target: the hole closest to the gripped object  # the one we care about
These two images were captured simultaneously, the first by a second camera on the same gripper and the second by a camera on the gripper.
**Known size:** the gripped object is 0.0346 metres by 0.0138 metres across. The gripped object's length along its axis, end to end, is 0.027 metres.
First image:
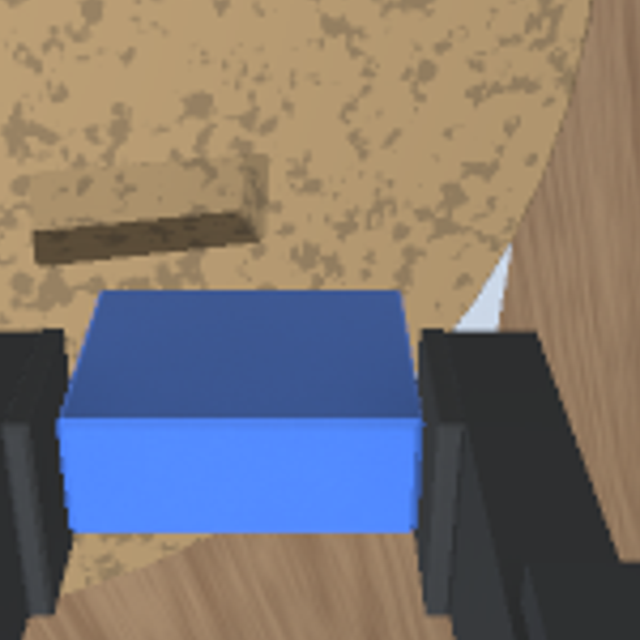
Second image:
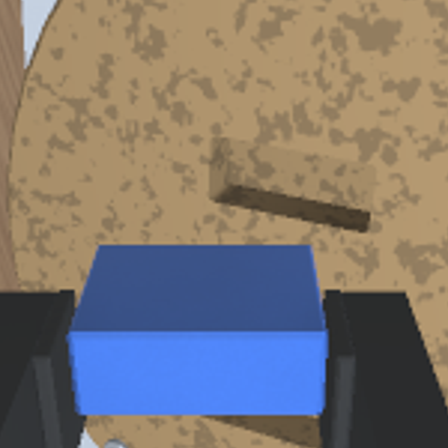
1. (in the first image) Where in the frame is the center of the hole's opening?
(154, 209)
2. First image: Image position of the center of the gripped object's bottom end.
(251, 338)
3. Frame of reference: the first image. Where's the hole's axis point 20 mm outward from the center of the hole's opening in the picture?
(192, 270)
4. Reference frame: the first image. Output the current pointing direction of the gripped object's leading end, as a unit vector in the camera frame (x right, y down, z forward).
[0.00, -0.47, 0.88]
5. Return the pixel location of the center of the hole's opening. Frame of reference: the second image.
(288, 184)
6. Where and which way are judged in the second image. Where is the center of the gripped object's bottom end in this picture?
(205, 279)
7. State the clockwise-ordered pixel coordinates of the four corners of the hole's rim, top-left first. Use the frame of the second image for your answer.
(211, 134), (378, 165), (367, 234), (207, 200)
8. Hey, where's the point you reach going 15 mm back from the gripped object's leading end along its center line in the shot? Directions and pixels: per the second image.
(202, 328)
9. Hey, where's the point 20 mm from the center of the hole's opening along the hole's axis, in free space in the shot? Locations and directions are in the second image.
(255, 218)
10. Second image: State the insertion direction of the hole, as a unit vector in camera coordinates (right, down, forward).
[0.36, -0.41, 0.84]
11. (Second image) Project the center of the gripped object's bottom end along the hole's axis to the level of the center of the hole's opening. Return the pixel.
(284, 194)
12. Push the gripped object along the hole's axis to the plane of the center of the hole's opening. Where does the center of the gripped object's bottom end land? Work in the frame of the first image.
(158, 193)
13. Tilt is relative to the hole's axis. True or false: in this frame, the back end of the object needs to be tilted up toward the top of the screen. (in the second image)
True
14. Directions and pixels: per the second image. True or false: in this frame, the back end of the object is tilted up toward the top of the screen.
False
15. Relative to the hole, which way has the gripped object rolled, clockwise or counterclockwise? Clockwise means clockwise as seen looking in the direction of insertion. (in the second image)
counterclockwise
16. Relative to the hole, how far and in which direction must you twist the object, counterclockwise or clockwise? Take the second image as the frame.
Twist it 3.5° clockwise.
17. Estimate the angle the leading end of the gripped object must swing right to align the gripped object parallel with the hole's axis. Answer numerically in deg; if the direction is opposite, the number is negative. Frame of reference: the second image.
20.9
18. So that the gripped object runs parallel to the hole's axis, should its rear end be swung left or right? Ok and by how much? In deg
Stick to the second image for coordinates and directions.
left, 20.9°
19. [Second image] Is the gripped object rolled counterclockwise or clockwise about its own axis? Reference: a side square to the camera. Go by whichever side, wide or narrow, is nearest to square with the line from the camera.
counterclockwise
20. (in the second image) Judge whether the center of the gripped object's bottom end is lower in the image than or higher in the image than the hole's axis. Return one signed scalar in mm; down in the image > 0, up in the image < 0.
2.4
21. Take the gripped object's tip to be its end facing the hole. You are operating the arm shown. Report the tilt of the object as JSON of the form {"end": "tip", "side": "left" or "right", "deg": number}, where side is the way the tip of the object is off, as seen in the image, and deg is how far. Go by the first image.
{"end": "tip", "side": "right", "deg": 20.9}
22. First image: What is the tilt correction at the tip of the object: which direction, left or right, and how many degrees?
Left, 20.9°
